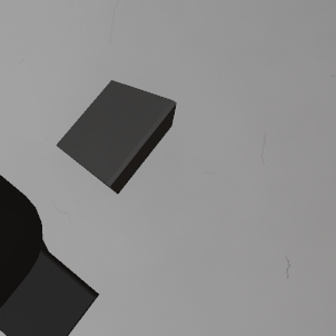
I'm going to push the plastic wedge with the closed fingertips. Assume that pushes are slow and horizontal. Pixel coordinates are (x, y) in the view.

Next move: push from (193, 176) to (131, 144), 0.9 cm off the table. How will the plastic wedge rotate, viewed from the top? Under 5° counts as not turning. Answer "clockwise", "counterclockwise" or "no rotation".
no rotation
